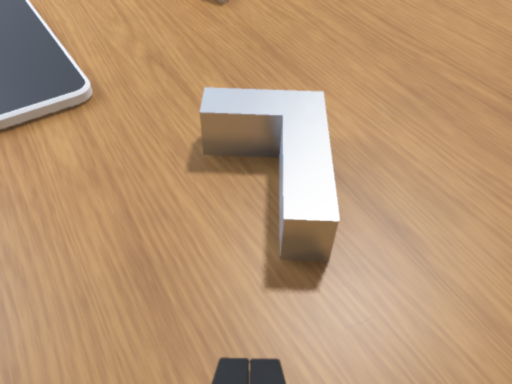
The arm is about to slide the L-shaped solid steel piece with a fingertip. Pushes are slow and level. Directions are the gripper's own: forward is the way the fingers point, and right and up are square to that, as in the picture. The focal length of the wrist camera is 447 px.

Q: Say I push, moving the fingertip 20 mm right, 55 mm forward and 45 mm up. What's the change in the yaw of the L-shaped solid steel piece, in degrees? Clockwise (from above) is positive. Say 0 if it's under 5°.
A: -7

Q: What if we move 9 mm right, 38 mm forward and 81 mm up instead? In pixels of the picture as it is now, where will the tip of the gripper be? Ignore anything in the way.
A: (280, 112)
